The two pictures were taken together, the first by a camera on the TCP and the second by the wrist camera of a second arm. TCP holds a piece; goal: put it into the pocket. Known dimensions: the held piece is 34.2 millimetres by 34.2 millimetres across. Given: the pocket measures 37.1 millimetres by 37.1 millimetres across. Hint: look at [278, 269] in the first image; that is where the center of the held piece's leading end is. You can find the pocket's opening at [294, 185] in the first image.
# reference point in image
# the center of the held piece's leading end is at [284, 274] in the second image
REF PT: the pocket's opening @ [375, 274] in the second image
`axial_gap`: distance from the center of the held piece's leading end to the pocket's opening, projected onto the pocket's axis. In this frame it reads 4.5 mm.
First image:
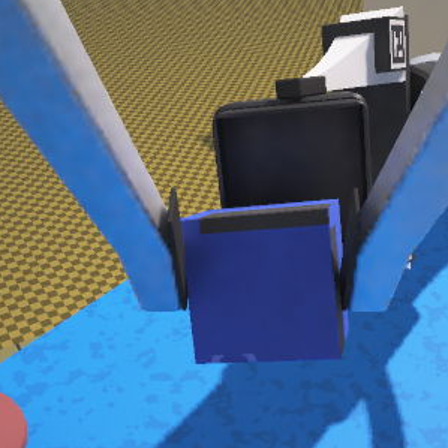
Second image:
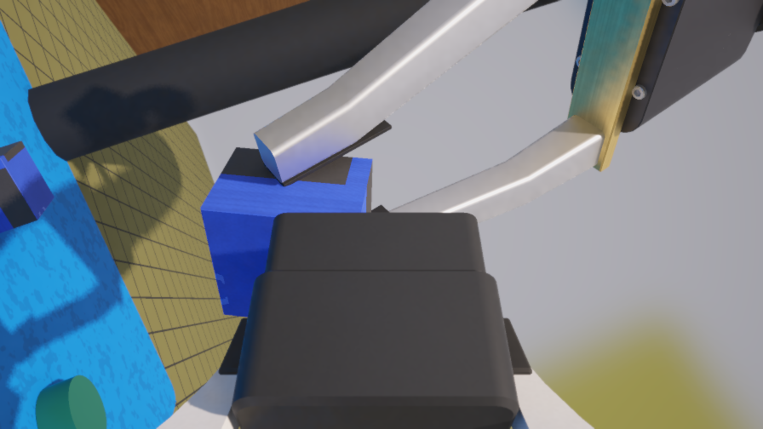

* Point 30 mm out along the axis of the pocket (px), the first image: [294, 207]
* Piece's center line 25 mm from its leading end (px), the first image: [259, 288]
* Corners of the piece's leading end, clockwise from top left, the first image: [209, 209], [338, 198], [348, 329], [223, 334]
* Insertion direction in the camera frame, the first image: [0.05, -0.29, 0.95]
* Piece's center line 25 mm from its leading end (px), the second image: [307, 208]
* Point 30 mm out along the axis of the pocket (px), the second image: [375, 179]
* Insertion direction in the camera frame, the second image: [0.00, 0.74, -0.68]
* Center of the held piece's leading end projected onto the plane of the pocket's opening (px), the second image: [282, 289]
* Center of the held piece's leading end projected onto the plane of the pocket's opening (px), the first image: [279, 264]

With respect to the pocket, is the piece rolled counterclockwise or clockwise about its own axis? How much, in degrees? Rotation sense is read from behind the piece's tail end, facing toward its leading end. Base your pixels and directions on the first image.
Counterclockwise, 1 deg

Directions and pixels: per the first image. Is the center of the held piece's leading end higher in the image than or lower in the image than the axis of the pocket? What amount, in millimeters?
Lower, 21.4 mm

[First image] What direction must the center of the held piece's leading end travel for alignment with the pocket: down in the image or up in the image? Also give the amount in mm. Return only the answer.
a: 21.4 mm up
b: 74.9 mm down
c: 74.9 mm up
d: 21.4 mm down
a

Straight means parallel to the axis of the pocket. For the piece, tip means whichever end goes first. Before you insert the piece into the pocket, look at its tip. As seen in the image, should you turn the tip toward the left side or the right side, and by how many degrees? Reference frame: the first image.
The left side, 9 degrees

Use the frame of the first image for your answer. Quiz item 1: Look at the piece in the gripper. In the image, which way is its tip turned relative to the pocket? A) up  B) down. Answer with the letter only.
B

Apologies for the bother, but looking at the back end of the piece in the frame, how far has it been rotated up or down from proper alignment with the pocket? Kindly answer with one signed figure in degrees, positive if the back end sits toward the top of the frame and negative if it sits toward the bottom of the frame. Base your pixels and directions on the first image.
+6°

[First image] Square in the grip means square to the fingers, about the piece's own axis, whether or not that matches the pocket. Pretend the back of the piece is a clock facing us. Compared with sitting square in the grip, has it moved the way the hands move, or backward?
It has moved backward, 6°.

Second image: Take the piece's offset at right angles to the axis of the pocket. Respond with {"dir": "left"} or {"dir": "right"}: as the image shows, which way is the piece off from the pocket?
{"dir": "left"}
